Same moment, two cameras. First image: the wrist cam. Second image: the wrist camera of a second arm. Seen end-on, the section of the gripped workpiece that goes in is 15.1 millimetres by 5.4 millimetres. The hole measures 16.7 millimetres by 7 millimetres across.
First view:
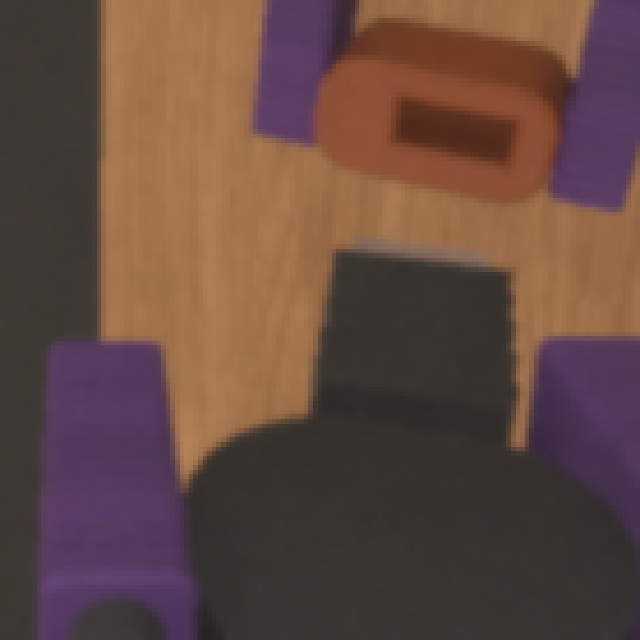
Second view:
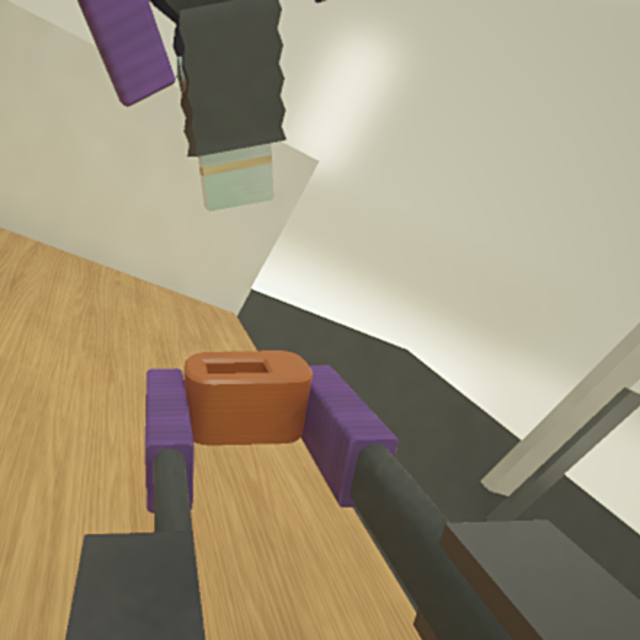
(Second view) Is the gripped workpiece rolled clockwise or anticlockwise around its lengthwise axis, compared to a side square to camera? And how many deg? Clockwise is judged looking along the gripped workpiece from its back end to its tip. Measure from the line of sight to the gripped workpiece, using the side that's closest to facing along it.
anticlockwise, 12°
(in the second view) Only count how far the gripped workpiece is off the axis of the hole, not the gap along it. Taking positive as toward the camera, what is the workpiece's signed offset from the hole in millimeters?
+1.8 mm
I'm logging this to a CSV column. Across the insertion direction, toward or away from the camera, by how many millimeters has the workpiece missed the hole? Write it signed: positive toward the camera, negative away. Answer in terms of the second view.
1.8
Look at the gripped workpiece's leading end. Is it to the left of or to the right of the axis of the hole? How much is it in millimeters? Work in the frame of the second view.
left, 2.5 mm
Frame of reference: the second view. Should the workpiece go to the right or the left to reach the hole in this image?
The right
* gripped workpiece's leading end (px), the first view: (417, 263)
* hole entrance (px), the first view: (453, 133)
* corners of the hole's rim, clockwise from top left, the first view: (399, 99), (516, 123), (506, 168), (392, 143)
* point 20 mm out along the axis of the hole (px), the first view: (427, 189)
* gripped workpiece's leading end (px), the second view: (238, 204)
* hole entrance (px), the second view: (236, 365)
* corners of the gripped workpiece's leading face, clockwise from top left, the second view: (206, 208), (265, 197), (272, 200), (209, 211)
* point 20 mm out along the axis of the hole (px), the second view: (242, 297)
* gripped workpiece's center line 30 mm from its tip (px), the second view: (224, 50)
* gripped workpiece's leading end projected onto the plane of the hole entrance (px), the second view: (227, 367)
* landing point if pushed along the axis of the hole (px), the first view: (474, 130)
